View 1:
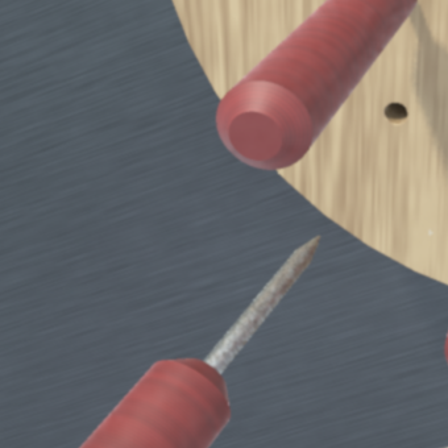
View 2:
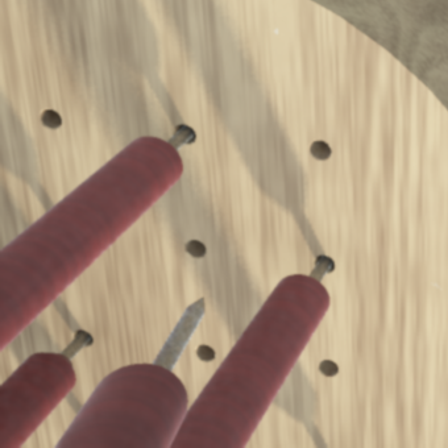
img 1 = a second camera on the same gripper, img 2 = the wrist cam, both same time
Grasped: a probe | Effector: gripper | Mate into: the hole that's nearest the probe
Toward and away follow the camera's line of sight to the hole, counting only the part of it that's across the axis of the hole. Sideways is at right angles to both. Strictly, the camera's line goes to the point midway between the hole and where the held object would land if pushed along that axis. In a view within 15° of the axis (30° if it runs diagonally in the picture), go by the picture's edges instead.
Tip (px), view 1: x=319, y=236
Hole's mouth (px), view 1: x=396, y=113
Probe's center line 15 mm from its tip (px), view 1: x=232, y=342
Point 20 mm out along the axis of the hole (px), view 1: x=355, y=181
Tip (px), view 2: x=202, y=298
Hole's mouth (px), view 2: x=319, y=150
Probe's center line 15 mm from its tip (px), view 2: x=160, y=370
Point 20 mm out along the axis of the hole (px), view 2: x=254, y=230
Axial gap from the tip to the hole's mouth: 32.8 mm
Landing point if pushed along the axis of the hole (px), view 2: x=321, y=152
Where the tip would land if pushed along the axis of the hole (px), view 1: x=394, y=111
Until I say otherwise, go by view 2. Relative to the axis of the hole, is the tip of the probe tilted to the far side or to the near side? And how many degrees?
20 deg to the far side
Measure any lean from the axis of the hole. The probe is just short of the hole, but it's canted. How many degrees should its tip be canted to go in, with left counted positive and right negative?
-5°
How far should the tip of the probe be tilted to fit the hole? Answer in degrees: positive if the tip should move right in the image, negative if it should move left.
+5°
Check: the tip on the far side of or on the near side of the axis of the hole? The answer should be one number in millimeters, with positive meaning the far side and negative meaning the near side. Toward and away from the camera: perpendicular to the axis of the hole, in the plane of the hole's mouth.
0.1
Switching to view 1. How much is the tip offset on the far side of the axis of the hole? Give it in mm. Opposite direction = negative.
-0.2
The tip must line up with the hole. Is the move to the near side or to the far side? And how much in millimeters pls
0.2 mm to the far side
